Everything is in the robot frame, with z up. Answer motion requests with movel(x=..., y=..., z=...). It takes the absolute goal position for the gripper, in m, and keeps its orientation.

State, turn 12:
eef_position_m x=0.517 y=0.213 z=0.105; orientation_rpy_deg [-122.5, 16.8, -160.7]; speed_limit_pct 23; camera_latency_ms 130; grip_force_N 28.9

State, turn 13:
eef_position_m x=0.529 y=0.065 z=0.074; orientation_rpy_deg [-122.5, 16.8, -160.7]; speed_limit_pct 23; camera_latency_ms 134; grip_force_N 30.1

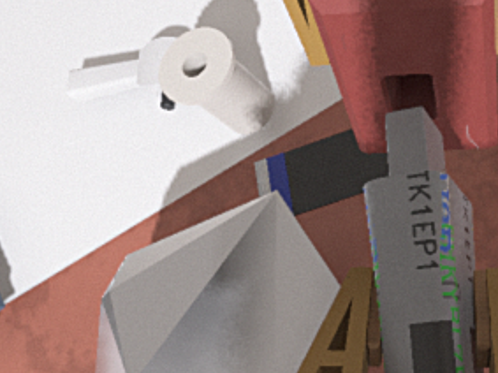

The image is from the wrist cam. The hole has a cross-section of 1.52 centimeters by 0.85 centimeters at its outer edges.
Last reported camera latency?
134 ms

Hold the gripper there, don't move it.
movel(x=0.529, y=0.065, z=0.074)
